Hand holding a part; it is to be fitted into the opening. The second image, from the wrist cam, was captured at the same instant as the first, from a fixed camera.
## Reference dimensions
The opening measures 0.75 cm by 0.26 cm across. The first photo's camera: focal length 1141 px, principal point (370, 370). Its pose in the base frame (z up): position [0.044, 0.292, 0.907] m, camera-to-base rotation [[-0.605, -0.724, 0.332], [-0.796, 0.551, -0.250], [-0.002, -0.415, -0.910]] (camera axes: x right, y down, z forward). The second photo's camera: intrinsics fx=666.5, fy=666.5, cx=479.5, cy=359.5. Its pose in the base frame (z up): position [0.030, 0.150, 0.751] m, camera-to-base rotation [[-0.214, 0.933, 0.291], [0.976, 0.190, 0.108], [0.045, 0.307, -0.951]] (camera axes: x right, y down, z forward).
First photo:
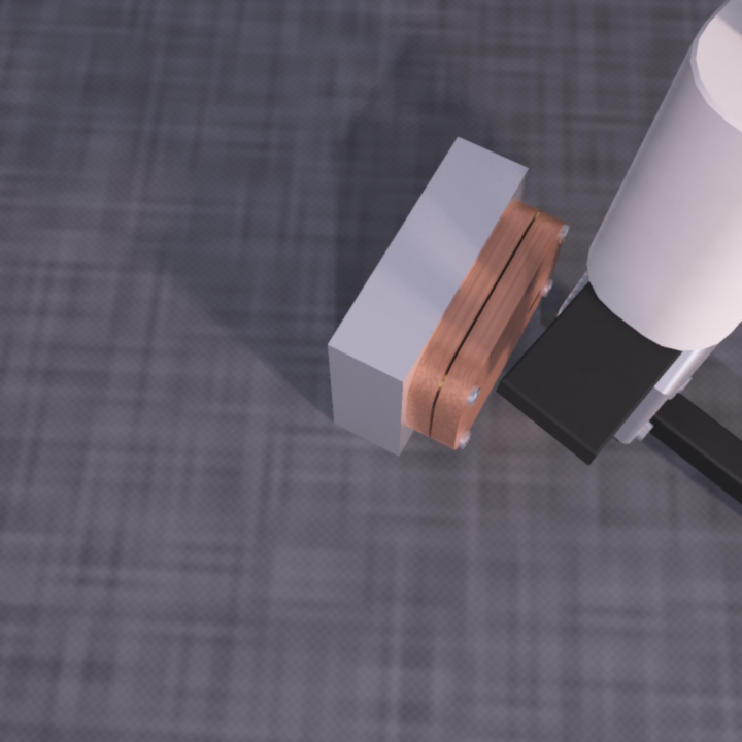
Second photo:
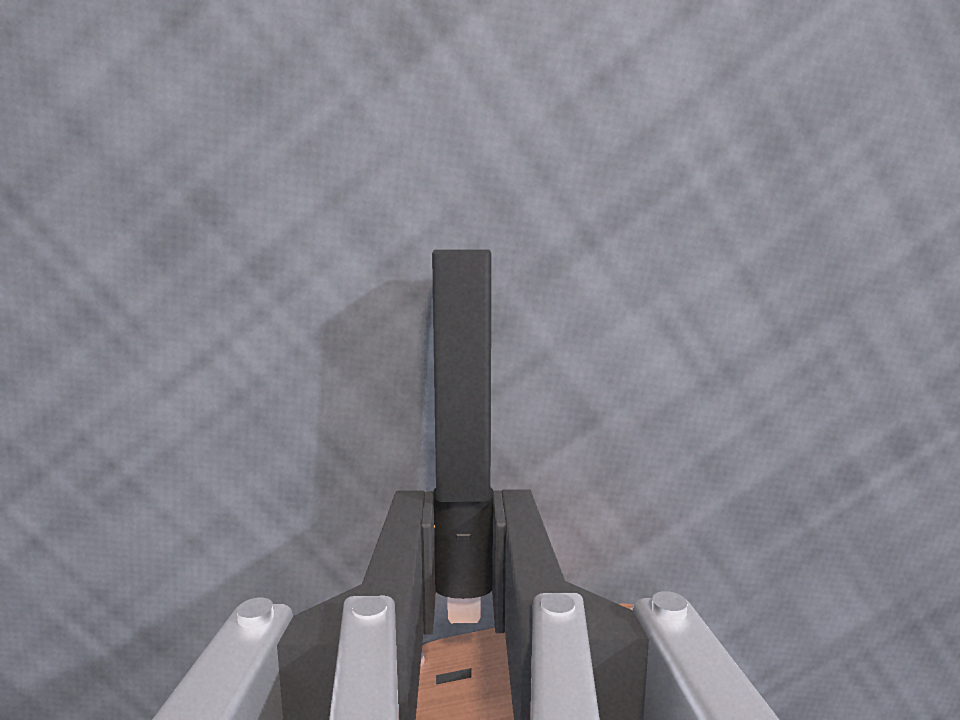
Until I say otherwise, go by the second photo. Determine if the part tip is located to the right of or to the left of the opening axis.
Right
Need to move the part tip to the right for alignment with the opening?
No
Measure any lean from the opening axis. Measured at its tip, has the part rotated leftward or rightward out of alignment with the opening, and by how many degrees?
Leftward, 12°
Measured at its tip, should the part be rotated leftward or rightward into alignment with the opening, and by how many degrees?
Rightward, 12°
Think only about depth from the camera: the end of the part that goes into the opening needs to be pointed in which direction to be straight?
Away from the camera
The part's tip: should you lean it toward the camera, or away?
away
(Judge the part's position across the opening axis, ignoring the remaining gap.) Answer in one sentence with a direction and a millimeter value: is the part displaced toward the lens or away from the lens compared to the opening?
It is displaced 0.7 mm away from the lens.
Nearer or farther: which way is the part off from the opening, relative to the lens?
Farther
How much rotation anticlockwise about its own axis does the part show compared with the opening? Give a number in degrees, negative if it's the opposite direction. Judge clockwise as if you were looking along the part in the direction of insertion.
-1
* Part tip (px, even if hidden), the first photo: (566, 336)
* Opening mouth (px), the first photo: (534, 301)
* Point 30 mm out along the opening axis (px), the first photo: (639, 350)
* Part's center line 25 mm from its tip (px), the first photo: (643, 396)
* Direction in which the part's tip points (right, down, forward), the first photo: [-0.76, -0.62, 0.20]
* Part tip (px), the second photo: (464, 620)
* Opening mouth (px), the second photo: (453, 676)
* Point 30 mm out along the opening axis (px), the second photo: (420, 554)
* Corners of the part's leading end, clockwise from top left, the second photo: (451, 619), (477, 618), (477, 622), (450, 623)
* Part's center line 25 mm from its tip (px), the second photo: (463, 507)
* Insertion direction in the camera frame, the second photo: [0.20, 0.93, 0.31]
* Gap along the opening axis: 11.7 mm
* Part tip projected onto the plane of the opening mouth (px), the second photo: (475, 666)
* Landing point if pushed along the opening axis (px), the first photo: (526, 317)
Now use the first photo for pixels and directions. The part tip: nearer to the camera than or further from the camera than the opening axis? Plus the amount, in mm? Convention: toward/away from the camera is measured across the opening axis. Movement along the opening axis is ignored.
0.8 mm nearer
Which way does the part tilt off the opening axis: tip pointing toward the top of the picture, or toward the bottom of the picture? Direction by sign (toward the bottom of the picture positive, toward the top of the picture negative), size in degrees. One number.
-12
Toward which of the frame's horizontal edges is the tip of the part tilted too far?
Toward the top edge
